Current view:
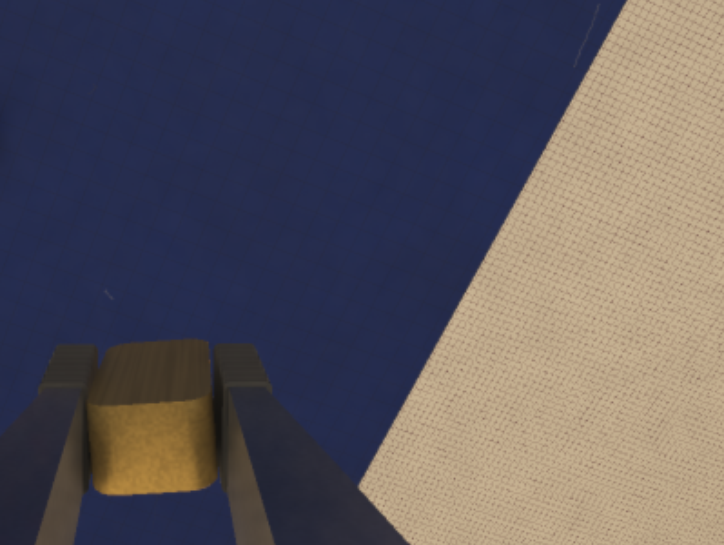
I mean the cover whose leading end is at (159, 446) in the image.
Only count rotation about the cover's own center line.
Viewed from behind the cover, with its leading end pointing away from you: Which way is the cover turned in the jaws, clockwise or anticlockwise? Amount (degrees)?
clockwise, 3°

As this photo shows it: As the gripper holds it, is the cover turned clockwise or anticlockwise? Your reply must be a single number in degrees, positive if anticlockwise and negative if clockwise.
-3
